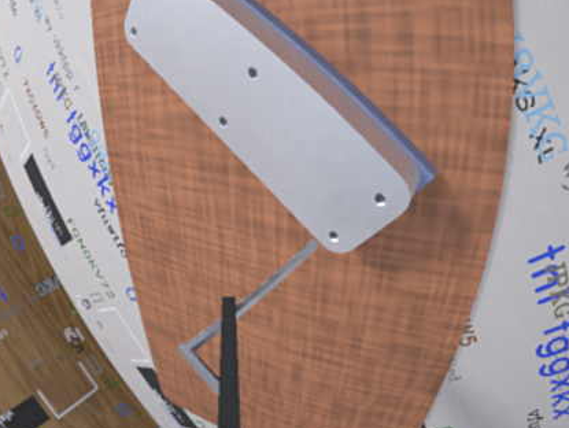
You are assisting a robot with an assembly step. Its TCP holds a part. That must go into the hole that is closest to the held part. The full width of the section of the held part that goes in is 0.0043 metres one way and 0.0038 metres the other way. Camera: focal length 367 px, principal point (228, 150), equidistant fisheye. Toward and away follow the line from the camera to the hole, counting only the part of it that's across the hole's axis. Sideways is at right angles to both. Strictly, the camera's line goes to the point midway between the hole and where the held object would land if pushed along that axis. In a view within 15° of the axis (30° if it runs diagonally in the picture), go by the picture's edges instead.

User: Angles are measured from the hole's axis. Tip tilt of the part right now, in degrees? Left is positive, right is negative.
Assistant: -7°

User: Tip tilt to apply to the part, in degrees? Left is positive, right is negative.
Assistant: +7°

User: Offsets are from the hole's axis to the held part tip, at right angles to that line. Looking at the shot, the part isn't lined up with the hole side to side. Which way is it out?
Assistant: Left

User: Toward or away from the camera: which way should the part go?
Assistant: Away from the camera

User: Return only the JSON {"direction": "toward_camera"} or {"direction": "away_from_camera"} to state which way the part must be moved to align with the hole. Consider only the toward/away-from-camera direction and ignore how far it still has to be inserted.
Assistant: {"direction": "away_from_camera"}

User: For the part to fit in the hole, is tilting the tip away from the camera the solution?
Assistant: Yes
